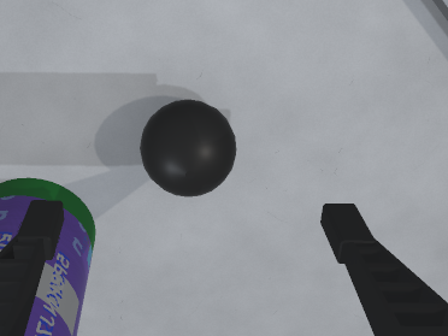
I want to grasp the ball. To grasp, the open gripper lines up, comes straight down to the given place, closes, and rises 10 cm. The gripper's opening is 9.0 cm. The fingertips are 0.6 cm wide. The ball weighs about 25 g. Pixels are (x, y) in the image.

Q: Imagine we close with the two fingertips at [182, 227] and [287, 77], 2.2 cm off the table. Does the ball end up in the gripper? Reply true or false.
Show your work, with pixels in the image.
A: Way in: clear.
The fingers overlap it by 1.3 cm from their tips.
They only catch its edge, so the first finger pushes it aside.
Answer: false
